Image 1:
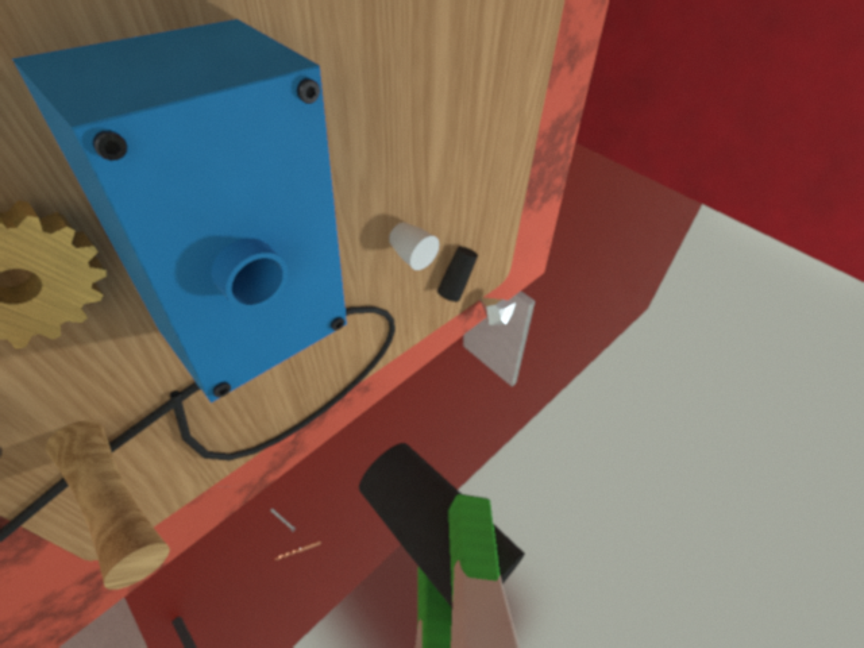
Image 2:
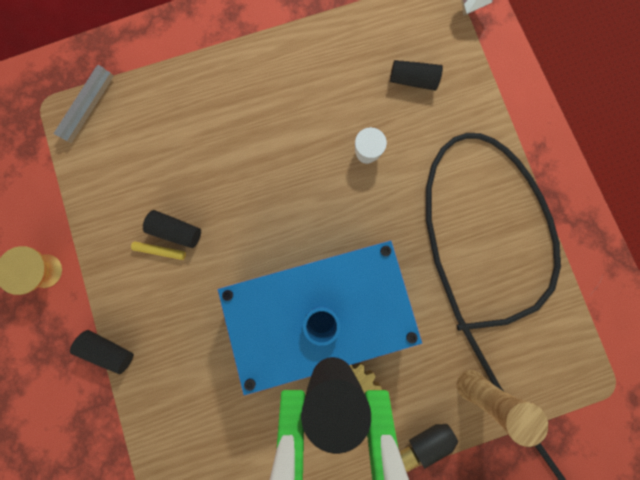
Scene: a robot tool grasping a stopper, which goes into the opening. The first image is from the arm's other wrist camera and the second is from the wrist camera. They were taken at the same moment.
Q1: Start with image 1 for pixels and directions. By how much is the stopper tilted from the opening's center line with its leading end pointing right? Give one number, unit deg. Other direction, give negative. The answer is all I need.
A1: -1.1

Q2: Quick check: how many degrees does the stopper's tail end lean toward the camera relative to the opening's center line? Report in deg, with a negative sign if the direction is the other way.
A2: 0.3

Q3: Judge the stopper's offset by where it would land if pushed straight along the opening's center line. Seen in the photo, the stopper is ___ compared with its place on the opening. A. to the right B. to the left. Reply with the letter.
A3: B

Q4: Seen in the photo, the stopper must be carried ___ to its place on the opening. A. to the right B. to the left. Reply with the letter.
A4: A
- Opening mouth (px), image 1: (258, 282)
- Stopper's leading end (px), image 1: (384, 467)
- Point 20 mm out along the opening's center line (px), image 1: (291, 316)
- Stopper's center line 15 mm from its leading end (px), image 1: (426, 513)
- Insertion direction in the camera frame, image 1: [-0.68, -0.57, 0.46]
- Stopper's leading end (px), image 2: (332, 379)
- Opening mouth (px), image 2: (321, 326)
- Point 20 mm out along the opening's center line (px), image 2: (322, 331)
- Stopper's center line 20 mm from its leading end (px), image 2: (334, 396)
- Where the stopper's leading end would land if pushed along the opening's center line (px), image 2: (327, 342)
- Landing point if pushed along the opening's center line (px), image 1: (231, 296)

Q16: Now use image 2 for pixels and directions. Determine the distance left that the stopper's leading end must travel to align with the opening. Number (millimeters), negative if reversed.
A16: 3.3

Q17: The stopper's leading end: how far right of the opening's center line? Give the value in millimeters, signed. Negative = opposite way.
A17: 3.3

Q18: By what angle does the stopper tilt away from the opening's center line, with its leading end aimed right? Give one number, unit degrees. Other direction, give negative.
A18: 0.8
